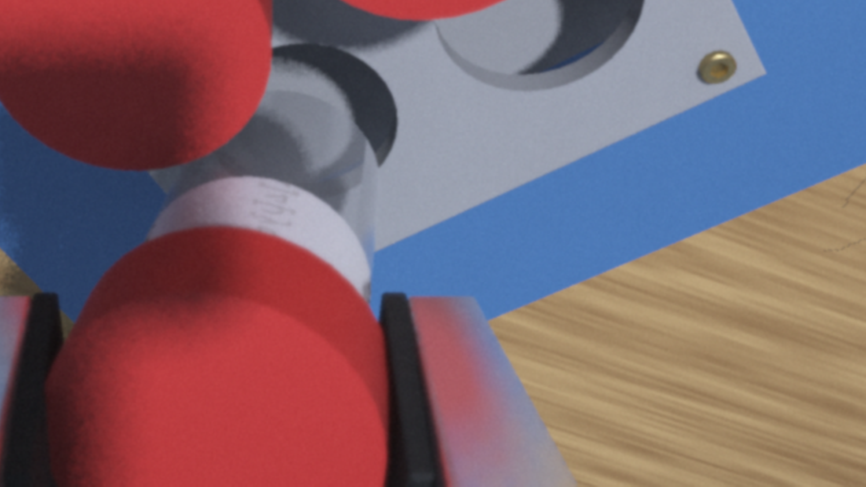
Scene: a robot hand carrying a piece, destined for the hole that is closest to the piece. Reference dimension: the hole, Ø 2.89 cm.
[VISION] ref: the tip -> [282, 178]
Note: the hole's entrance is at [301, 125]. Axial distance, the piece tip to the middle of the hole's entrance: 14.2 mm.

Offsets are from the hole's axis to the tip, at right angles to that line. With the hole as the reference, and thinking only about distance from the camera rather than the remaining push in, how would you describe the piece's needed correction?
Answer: Further from the camera
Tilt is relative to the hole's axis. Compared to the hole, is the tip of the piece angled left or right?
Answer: Right.
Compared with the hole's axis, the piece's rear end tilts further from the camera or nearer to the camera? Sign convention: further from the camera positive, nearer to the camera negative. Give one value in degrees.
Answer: -13
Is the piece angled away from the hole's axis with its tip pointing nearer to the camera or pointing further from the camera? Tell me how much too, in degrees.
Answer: 13° further
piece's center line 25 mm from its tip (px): [258, 265]
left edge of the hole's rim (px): [206, 127]
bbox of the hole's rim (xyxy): [206, 43, 397, 200]
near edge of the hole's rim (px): [300, 43]
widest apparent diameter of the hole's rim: 191 px
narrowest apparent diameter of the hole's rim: 156 px
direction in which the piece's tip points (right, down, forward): [0.16, -0.37, 0.91]
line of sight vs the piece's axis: 26°
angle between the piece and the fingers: 19°
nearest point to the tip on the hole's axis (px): [303, 183]
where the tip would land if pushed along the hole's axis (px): [282, 121]
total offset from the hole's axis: 3 mm
